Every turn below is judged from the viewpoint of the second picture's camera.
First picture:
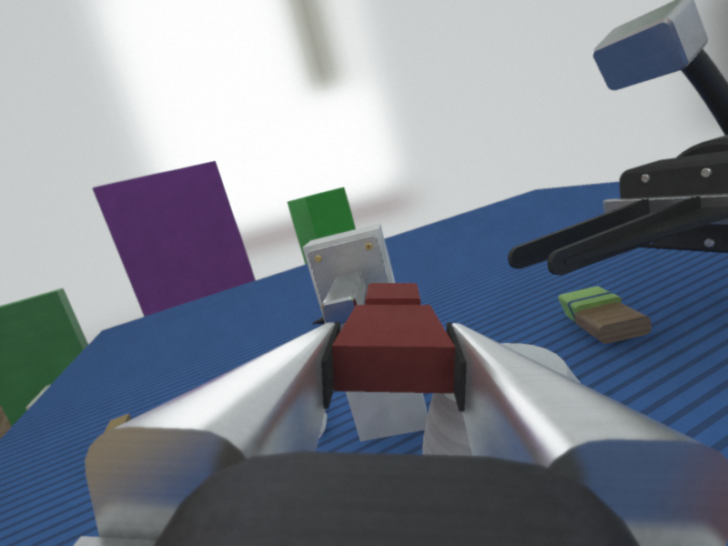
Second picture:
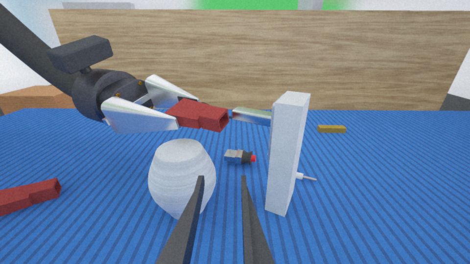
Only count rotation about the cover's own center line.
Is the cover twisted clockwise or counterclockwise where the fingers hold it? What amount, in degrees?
0°
